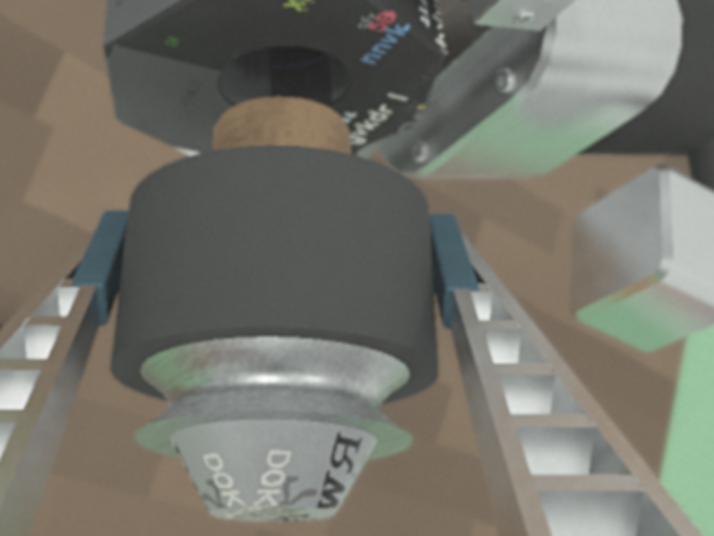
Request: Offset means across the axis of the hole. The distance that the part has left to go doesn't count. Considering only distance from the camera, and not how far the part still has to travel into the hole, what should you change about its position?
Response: Move it farther from the camera
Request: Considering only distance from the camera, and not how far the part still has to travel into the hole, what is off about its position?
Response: It is too close to the camera
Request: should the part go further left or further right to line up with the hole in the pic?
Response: further right
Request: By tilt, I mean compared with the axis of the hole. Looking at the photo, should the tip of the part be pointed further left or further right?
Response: It should be pointed further left.
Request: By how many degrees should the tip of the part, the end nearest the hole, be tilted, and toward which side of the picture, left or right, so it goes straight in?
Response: 3° to the left
